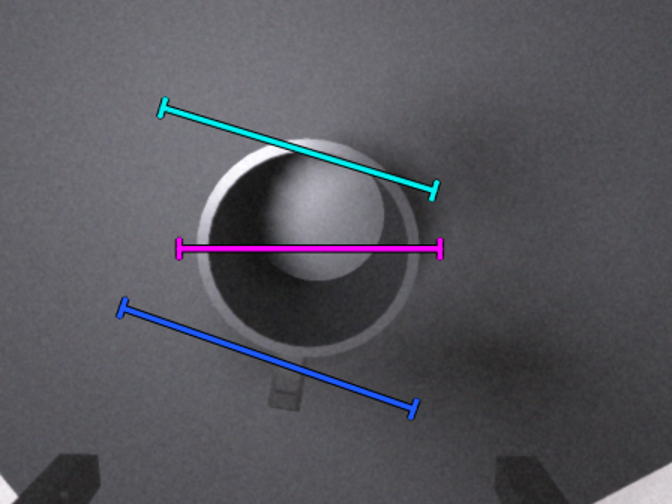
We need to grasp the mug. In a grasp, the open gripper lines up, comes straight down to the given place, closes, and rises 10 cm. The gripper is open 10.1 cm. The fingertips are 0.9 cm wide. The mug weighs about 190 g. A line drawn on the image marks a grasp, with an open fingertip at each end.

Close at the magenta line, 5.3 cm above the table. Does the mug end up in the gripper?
Yes.
